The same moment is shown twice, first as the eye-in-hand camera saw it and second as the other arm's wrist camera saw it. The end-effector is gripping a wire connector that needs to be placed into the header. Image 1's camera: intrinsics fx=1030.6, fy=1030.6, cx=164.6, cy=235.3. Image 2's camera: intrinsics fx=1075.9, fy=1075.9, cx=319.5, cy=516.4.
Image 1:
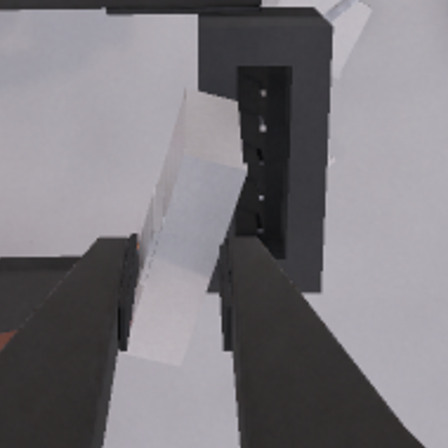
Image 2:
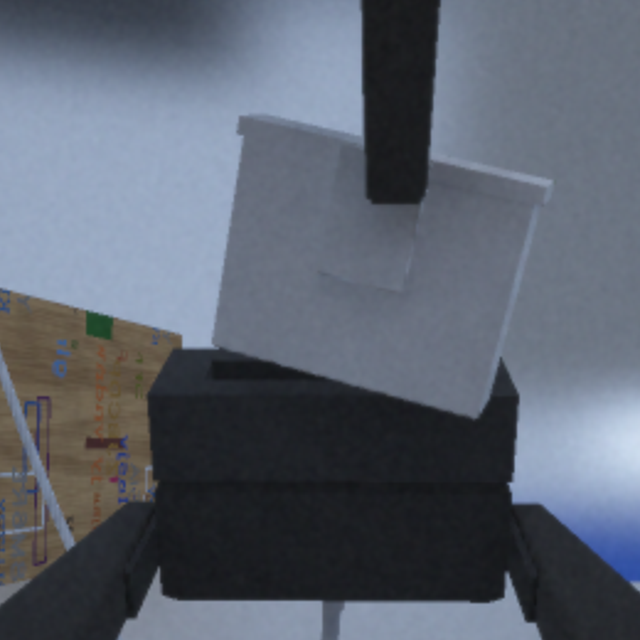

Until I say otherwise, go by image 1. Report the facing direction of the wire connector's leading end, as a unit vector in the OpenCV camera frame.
[0.03, -0.50, 0.87]

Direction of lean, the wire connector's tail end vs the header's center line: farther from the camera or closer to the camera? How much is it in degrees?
11.1° farther

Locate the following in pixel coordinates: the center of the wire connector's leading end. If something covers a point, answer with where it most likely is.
(184, 183)

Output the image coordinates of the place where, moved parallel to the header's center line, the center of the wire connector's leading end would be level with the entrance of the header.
(184, 178)

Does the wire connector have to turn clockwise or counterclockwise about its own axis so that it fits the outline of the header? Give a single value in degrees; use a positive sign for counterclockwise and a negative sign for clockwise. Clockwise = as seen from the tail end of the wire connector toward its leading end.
+15.6

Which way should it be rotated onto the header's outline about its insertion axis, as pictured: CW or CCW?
CCW

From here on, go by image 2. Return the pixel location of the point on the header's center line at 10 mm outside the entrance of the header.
(333, 295)

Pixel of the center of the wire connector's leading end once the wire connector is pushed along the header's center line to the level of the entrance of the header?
(350, 401)

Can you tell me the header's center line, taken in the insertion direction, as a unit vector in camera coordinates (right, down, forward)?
[0.01, 0.91, 0.41]

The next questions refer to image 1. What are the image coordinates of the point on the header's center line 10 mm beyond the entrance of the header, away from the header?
(266, 181)

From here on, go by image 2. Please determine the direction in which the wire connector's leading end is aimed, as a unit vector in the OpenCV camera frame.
[-0.19, 0.89, 0.41]

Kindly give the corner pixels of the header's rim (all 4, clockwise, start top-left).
(212, 360), (456, 361), (462, 380), (204, 379)

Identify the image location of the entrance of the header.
(333, 370)

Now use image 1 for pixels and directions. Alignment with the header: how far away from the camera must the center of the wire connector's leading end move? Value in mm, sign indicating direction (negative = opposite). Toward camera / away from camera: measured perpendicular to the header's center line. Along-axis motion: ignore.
-1

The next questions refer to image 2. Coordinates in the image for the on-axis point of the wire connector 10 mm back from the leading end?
(367, 293)

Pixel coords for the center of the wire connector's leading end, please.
(350, 374)

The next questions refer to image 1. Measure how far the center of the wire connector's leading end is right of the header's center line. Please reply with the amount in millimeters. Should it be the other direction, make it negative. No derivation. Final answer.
-13

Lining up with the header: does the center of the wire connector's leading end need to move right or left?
right

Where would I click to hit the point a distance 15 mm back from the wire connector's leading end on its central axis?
(183, 228)

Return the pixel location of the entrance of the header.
(262, 165)

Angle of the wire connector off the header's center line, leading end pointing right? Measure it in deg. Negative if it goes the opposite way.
+1.4

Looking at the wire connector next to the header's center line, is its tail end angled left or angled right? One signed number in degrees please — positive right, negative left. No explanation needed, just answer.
-1.4

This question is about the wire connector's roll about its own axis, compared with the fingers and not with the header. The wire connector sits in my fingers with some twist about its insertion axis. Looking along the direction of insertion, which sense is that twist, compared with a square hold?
Clockwise

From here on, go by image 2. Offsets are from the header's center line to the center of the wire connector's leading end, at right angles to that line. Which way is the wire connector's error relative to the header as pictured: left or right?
Right

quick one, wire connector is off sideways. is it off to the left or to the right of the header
to the right
